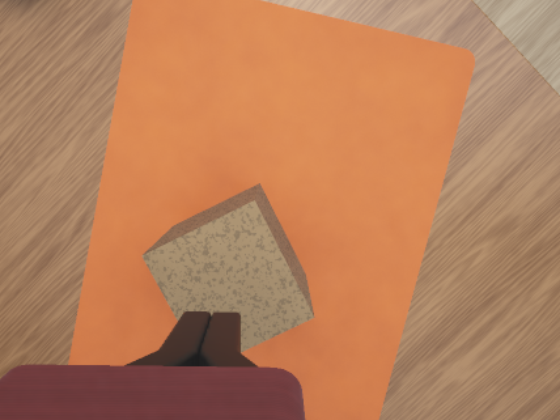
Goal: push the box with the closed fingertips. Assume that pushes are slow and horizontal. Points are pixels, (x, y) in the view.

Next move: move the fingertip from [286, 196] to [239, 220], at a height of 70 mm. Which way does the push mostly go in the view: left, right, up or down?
left

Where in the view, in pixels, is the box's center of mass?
[235, 266]

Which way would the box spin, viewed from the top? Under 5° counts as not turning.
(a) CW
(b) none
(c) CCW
c
